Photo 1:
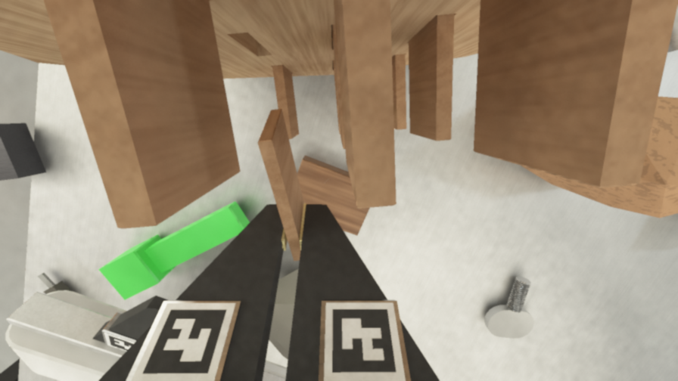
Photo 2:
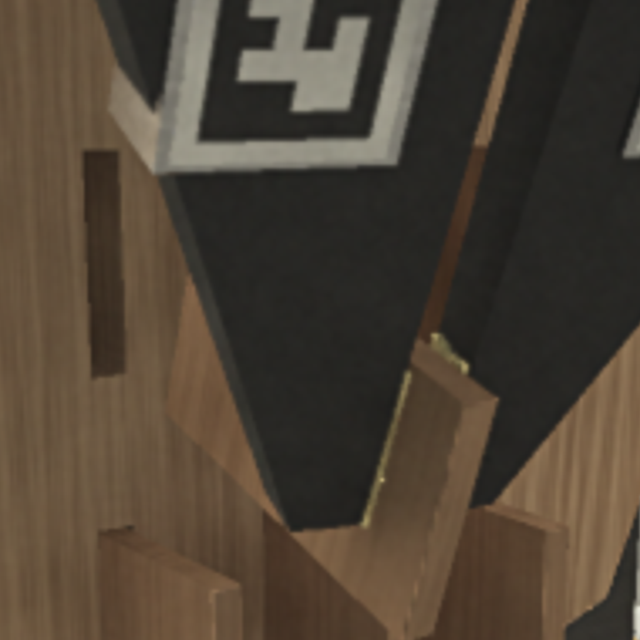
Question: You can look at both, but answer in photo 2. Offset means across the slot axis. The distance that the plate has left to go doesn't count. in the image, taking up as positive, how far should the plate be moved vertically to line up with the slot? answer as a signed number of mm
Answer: +1.8 mm

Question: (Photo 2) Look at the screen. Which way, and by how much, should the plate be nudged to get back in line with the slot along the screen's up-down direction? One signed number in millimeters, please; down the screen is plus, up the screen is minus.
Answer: -1.8 mm

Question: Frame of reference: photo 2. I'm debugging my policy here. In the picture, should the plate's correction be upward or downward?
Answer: Upward

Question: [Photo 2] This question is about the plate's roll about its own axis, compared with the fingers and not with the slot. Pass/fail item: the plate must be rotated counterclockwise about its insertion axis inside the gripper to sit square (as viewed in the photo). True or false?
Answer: True

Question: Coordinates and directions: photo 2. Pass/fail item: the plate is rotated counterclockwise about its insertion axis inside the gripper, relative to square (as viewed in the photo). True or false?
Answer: False

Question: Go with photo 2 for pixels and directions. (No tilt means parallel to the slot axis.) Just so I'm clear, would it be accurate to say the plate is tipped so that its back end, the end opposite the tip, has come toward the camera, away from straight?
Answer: No

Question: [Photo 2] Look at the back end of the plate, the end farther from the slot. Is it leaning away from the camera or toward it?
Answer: Away

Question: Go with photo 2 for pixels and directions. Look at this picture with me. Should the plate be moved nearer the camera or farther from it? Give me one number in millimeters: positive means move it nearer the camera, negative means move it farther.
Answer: +1.4 mm

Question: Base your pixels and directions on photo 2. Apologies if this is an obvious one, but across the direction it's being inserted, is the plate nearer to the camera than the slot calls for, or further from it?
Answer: further

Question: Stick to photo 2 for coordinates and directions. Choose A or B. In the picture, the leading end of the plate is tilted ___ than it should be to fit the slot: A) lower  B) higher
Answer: B

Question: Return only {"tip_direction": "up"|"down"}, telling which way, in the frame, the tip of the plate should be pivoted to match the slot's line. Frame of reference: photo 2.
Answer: {"tip_direction": "down"}
